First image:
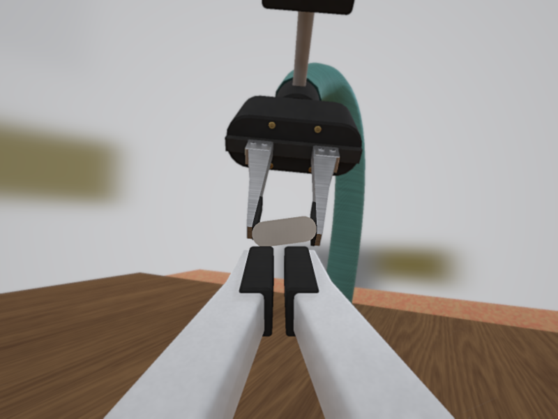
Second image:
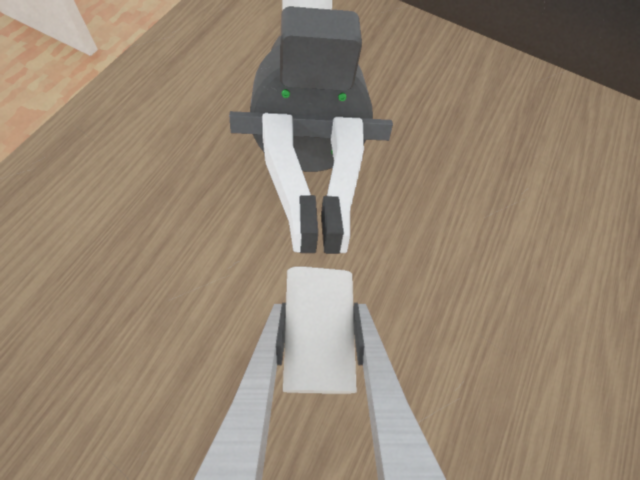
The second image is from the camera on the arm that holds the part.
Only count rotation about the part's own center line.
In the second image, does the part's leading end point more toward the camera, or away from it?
away
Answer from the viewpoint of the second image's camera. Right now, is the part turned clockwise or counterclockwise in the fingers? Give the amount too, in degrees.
13 deg clockwise
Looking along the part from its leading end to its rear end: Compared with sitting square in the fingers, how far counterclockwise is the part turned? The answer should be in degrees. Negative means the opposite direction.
13
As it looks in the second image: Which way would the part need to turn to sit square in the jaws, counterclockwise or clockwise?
counterclockwise
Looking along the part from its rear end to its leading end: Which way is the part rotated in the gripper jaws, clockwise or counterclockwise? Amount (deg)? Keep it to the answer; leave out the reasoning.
13 deg clockwise
